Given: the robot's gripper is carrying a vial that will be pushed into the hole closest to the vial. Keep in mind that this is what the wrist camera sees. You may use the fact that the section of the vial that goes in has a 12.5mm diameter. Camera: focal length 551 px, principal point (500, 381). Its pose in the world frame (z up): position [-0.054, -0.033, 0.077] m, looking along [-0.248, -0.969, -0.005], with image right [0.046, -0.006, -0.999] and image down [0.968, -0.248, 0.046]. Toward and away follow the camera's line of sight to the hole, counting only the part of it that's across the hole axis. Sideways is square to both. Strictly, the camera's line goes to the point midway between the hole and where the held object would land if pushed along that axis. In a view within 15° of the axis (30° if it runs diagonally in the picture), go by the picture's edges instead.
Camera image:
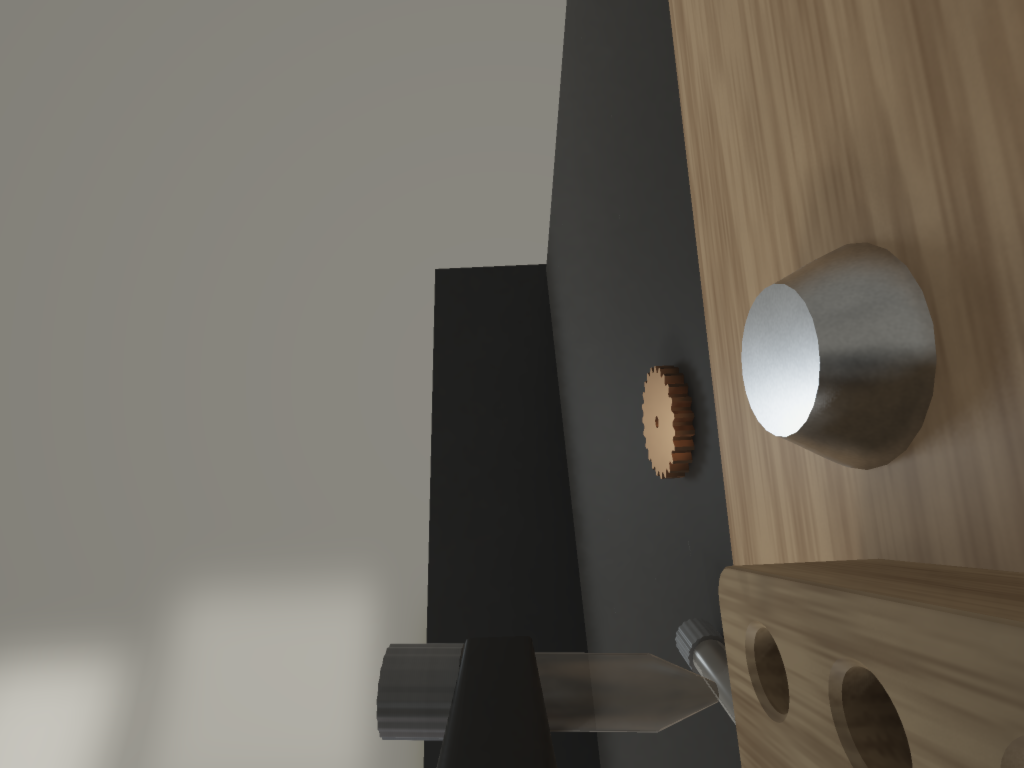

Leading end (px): (716, 691)
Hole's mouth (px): (765, 669)
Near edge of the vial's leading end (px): (718, 691)
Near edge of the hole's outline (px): (781, 668)
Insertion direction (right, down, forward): [1.00, -0.05, 0.01]
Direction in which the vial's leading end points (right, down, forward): [1.00, -0.03, -0.06]
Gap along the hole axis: 9.0 mm
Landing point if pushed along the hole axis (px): (766, 689)
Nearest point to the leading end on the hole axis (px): (715, 672)
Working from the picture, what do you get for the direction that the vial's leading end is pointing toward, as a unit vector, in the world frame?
[0.03, 0.06, -1.00]
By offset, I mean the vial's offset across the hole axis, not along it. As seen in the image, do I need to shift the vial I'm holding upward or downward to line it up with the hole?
upward
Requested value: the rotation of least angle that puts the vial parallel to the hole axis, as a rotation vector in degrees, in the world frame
[-3, 2, 0]
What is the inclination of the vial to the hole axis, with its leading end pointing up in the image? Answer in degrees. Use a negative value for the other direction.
-3
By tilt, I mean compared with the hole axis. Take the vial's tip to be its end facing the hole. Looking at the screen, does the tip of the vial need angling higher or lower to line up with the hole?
Higher
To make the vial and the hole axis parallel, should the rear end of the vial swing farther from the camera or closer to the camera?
Closer
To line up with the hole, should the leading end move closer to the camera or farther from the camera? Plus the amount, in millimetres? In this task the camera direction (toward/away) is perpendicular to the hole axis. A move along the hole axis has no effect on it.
Closer, 1.8 mm
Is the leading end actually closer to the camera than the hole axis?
No
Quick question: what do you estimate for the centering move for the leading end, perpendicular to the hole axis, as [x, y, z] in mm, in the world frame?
[-3.4, 1.0, 0.0]
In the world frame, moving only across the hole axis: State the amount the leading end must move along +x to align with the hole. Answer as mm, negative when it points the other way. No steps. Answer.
-3.4
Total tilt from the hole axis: 4°
